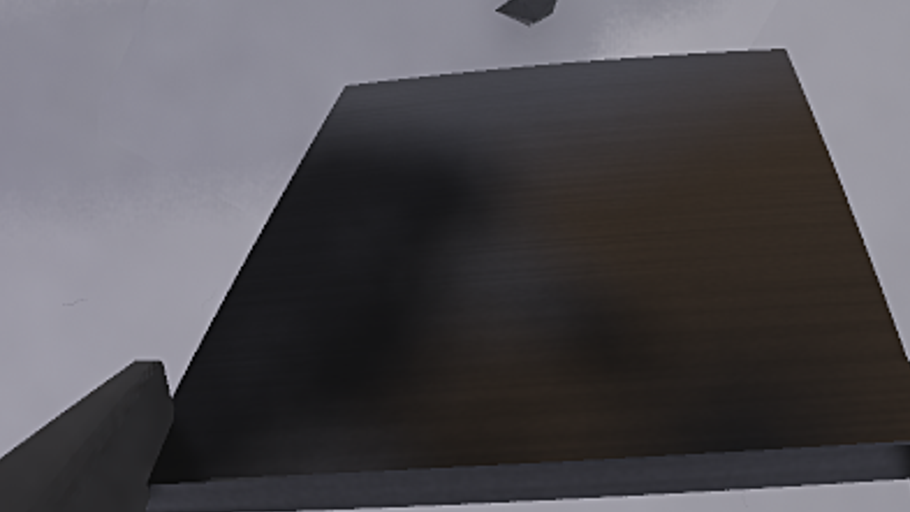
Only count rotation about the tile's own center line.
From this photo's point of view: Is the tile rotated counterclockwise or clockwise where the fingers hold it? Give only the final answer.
counterclockwise
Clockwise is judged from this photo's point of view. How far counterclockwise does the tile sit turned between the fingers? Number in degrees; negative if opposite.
6
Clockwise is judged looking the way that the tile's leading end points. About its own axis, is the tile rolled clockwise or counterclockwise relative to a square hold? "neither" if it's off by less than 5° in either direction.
counterclockwise
